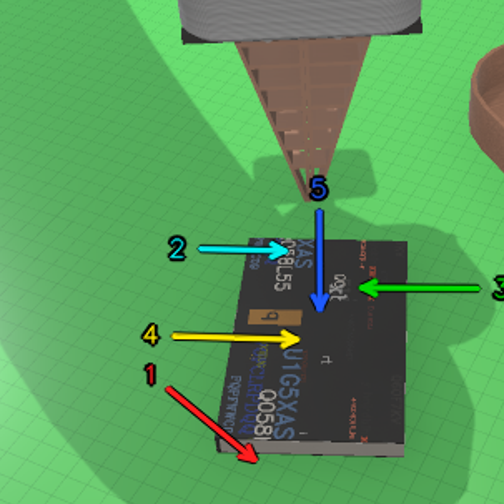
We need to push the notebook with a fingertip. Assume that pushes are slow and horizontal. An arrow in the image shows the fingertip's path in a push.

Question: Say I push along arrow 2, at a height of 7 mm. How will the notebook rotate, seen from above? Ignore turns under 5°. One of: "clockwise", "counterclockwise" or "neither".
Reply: clockwise
